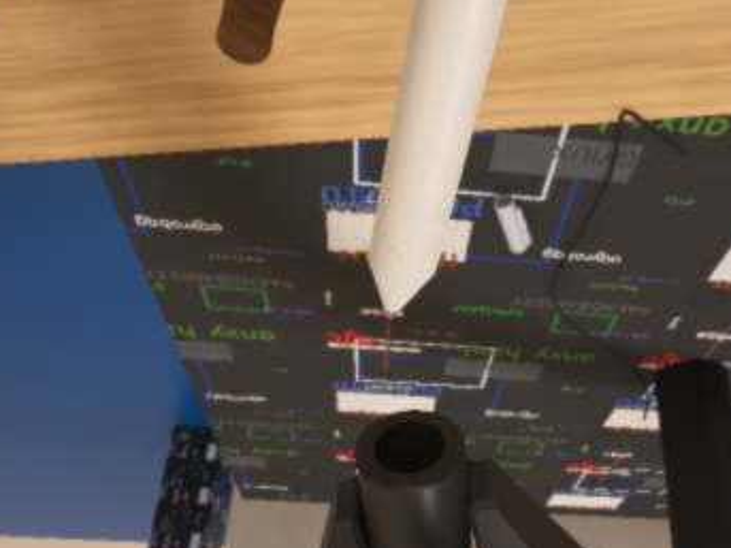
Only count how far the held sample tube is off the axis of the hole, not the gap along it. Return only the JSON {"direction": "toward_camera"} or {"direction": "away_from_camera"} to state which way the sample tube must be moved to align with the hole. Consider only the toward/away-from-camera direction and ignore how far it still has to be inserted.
{"direction": "toward_camera"}

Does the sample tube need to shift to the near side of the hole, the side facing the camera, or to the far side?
near

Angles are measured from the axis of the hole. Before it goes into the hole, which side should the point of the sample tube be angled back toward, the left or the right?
It should be angled back toward the right.

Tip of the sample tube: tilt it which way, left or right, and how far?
15° to the right

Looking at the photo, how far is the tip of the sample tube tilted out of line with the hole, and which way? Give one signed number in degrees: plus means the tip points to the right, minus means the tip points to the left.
-15°

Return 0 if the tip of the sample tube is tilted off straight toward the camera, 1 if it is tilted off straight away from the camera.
1
